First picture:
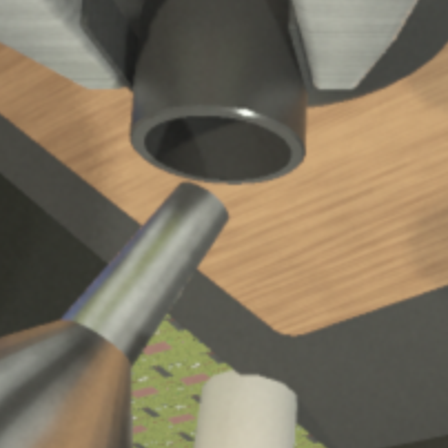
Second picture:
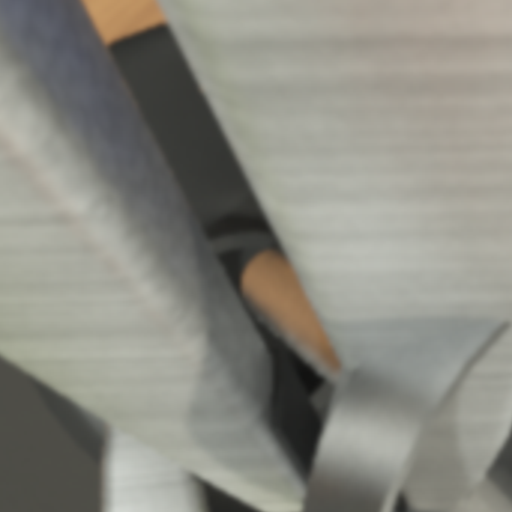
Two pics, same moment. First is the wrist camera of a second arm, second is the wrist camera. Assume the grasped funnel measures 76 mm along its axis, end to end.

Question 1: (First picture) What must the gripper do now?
Tilt the grasped funnel's tail end 28° right and 10° farther from the camera, pivoting on its tip. Shift the grasped funnel 7 mm closer to the camera. Then guide it straight in.
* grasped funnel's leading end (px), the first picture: [202, 203]
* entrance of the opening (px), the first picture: [219, 150]
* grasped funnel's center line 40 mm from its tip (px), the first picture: [32, 428]
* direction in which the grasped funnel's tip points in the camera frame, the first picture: [0.43, -0.76, 0.48]
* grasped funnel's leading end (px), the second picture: [274, 286]
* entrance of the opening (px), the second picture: [259, 331]
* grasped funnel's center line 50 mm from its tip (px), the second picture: [498, 450]
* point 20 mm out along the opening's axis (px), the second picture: [255, 358]
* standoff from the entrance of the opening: 6 mm
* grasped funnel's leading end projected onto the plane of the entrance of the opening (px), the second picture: [275, 280]
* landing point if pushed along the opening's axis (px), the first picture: [205, 168]
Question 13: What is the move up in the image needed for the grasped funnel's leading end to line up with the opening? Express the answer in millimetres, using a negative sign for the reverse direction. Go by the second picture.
-6
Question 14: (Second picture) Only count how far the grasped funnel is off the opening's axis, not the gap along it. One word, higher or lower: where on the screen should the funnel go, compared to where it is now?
lower
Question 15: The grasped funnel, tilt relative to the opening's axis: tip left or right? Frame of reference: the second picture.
left
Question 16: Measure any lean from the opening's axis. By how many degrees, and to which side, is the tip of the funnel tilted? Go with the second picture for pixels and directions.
26° to the left
